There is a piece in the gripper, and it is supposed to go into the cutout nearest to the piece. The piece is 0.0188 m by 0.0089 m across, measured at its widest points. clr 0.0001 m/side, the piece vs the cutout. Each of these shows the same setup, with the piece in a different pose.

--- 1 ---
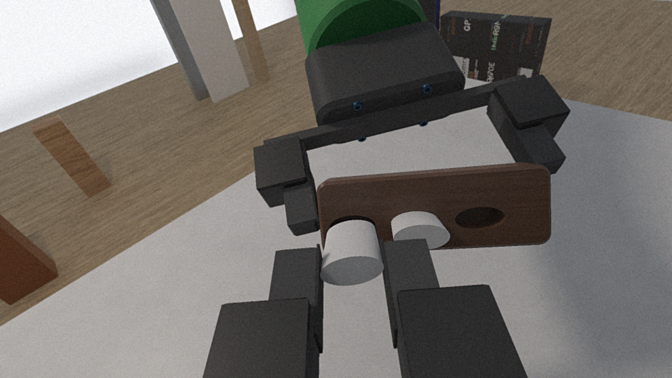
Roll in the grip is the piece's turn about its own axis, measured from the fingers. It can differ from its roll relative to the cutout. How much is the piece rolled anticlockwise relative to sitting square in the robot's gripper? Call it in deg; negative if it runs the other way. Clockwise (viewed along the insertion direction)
5
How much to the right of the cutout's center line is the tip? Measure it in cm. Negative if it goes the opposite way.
0.00
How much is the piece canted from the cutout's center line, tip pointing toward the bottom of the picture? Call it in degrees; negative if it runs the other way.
-5
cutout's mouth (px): (352,226)
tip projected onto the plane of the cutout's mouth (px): (352,226)
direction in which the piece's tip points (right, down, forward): [0.03, -0.22, 0.98]
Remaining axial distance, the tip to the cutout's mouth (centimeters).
Hard to tell from nearly end-on: probably 0.60 to 2.10 cm. A side view would settle it.

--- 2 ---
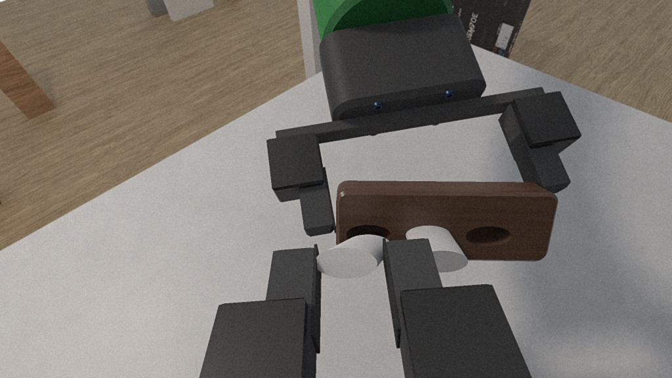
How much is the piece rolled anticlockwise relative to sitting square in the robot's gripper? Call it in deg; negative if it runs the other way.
-2
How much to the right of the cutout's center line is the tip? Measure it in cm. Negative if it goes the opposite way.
-0.10
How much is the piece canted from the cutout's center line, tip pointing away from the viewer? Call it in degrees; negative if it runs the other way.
20
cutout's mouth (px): (368,234)
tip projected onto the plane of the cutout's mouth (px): (365,231)
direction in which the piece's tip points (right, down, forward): [0.28, 0.02, 0.96]
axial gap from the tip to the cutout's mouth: 1.39 cm

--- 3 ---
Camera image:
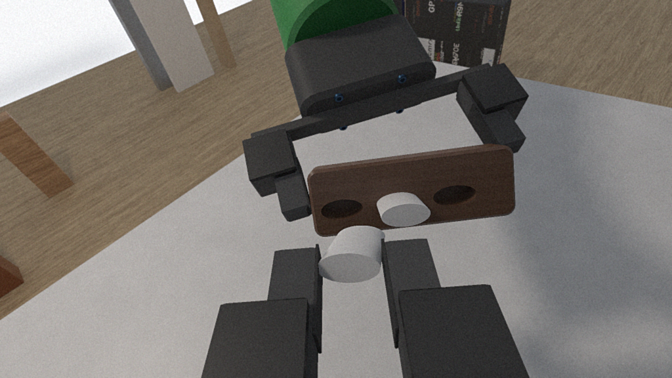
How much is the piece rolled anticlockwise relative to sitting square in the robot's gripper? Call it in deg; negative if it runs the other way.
-1
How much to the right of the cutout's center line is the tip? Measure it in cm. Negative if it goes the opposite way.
0.77
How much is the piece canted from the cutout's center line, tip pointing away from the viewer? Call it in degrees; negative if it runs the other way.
3
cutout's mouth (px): (341,209)
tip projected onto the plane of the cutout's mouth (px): (359,220)
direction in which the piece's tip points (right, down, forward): [0.18, -0.13, 0.97]
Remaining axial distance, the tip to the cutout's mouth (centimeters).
Hard to tell from nearly end-on: probably 2.00 to 3.60 cm. A side view would settle it.

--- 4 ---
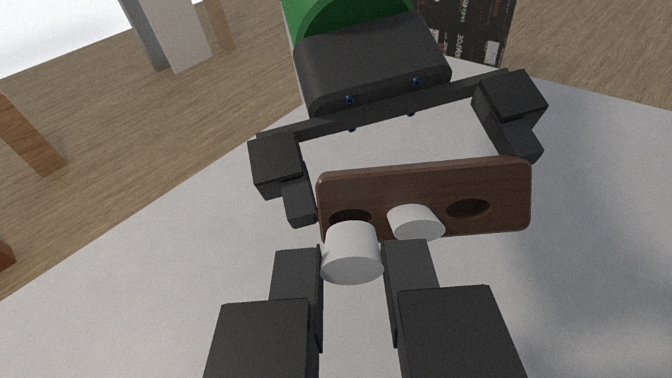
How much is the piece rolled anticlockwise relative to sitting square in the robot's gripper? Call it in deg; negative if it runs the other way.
0
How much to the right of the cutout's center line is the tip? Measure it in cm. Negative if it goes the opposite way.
0.00
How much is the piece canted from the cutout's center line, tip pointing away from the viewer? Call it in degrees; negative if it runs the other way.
0
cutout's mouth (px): (350,219)
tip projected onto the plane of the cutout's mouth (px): (350,219)
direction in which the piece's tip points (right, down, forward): [0.03, -0.22, 0.98]
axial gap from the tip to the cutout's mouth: 1.55 cm

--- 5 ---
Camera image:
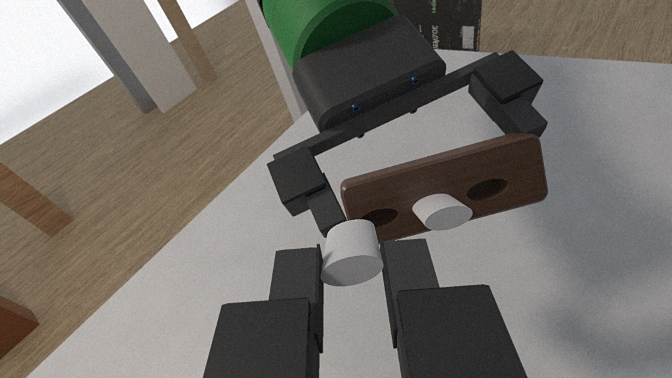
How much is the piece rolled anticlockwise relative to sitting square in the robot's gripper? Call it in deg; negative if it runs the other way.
10
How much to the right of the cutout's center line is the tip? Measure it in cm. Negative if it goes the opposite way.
-1.27
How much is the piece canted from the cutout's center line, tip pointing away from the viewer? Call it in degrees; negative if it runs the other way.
-1
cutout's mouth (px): (378,219)
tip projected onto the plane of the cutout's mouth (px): (348,215)
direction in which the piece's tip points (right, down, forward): [0.03, -0.22, 0.98]
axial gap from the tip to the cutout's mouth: 2.28 cm
